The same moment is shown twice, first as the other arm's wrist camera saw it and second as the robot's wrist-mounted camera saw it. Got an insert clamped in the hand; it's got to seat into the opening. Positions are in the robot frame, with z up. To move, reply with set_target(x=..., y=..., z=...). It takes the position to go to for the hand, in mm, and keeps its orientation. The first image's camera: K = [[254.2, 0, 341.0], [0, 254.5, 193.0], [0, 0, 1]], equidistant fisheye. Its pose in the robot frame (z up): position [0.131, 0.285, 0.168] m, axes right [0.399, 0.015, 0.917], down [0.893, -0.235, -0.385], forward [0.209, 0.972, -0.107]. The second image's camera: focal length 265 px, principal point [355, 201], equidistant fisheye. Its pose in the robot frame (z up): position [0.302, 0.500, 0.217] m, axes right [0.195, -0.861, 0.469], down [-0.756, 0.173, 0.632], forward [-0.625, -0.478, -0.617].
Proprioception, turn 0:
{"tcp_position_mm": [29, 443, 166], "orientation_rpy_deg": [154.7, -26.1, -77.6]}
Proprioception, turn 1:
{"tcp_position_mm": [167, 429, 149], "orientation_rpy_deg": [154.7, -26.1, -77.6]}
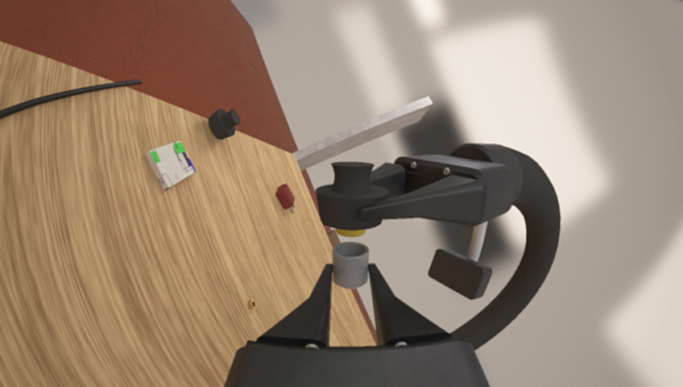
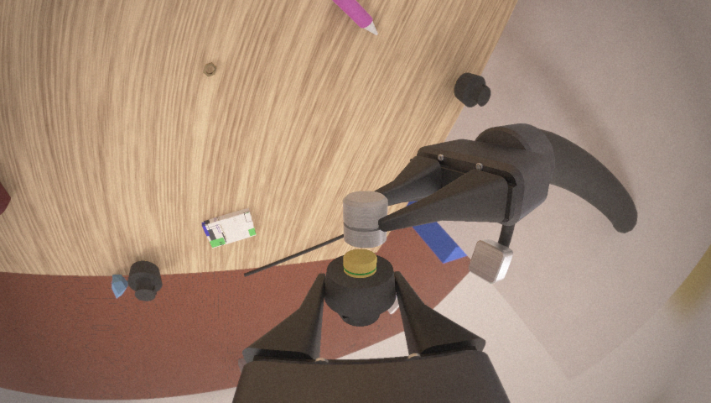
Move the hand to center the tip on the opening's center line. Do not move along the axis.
set_target(x=167, y=426, z=149)
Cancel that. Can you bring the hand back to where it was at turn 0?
set_target(x=29, y=443, z=166)
